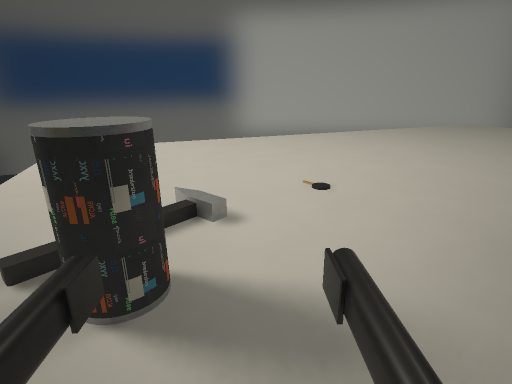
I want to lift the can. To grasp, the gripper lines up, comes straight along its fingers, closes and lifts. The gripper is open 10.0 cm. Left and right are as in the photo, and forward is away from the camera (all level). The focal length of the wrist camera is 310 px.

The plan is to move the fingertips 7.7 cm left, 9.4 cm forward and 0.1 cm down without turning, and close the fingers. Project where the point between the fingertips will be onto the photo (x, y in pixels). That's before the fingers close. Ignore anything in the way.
(126, 202)

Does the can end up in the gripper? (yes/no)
yes

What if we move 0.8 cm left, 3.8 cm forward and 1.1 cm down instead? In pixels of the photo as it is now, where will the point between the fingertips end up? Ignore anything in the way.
(209, 251)

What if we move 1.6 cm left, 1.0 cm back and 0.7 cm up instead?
(171, 268)

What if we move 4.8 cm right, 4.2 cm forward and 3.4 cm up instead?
(308, 173)

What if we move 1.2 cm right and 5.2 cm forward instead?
(243, 223)

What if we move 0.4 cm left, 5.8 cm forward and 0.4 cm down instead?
(218, 225)

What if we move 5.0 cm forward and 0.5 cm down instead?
(224, 233)

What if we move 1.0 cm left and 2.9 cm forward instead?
(201, 241)
